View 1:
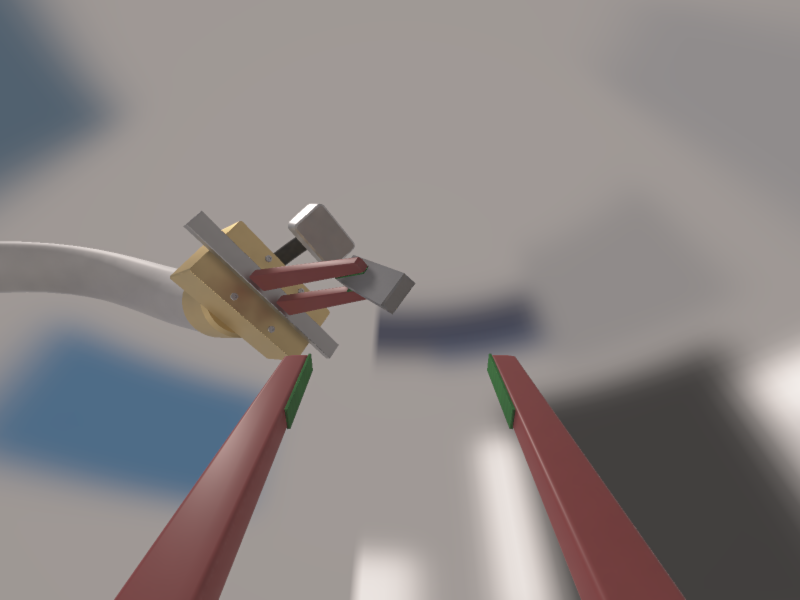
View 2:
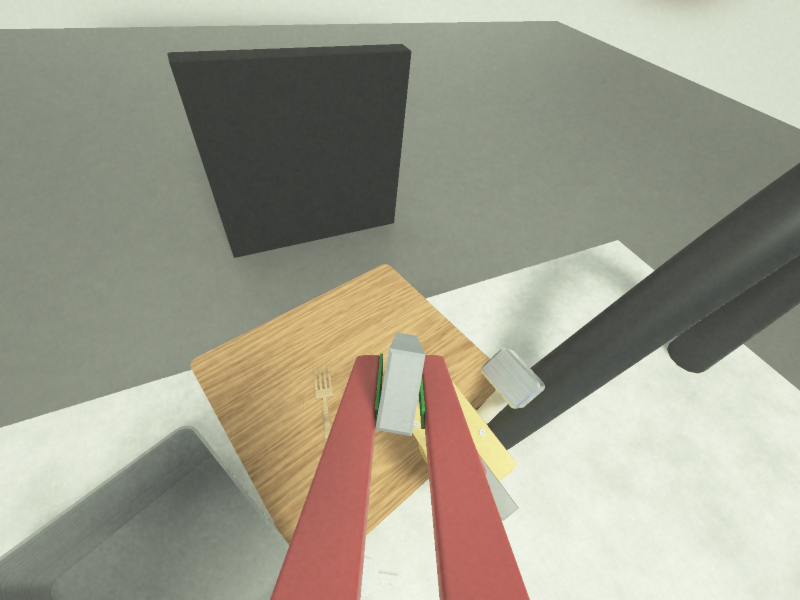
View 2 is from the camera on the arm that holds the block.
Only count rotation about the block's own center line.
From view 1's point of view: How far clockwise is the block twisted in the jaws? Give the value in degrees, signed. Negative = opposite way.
-9.6
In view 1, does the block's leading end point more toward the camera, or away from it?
Toward
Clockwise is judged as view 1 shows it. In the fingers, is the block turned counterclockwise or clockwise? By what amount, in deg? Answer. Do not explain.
9.6 degrees counterclockwise
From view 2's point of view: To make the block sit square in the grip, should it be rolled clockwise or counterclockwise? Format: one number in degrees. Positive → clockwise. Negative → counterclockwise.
-9.6
